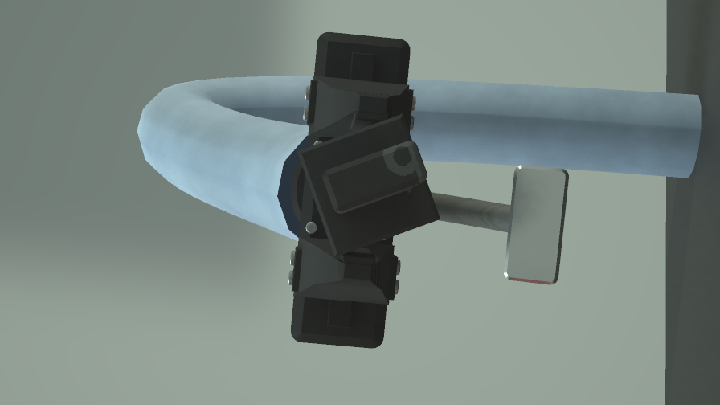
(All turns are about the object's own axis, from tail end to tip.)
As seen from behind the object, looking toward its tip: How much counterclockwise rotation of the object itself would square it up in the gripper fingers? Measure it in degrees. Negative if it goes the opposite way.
25
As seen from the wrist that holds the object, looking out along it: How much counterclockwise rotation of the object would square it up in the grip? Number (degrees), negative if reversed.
25
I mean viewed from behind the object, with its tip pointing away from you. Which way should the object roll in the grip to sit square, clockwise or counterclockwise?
Counterclockwise
